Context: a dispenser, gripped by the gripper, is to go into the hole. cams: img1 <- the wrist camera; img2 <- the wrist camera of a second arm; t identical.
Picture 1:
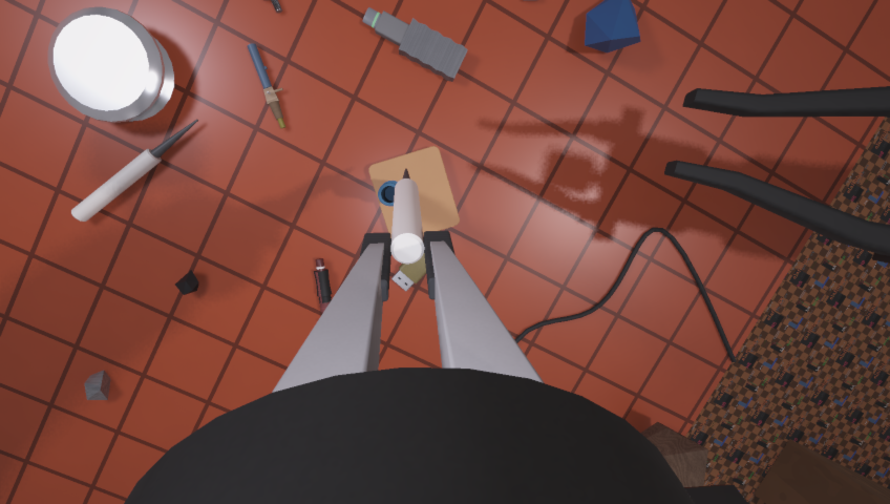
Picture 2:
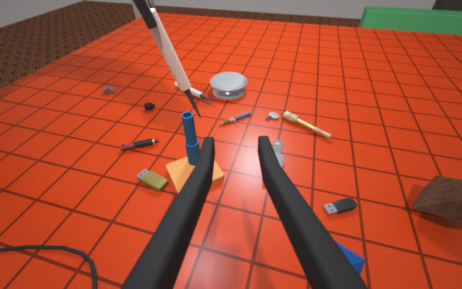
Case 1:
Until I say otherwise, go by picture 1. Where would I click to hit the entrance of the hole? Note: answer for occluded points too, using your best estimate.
(389, 194)

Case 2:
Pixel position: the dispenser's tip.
(406, 169)

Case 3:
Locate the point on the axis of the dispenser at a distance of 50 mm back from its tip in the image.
(406, 194)

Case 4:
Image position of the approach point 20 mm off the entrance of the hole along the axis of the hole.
(387, 194)

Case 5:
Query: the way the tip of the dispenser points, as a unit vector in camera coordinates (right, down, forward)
[-0.07, -0.42, 0.90]

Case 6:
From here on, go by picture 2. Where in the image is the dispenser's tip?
(200, 118)

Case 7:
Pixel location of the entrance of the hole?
(187, 114)

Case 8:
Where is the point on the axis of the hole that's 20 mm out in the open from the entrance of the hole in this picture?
(184, 100)

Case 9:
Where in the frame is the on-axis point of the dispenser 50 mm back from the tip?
(182, 81)

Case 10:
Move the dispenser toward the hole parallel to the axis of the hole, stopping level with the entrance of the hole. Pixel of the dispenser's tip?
(200, 118)

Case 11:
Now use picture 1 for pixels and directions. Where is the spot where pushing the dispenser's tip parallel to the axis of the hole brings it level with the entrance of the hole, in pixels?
(406, 169)

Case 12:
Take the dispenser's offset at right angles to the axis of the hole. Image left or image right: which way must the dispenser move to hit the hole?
Image left

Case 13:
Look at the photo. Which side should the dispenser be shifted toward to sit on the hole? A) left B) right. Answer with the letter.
A

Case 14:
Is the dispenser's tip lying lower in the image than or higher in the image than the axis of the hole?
higher

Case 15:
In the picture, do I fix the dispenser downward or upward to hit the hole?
Fix it downward in the picture.

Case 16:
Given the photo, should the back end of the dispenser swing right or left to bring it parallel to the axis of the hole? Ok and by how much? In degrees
left, 0.5°

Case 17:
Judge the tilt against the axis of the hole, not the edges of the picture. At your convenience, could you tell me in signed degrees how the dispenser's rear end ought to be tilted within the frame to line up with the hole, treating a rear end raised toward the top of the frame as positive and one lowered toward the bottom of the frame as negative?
+16.0°

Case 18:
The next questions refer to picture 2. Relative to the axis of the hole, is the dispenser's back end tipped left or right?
left

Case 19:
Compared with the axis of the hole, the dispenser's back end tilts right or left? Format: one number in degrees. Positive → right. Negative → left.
-16.0
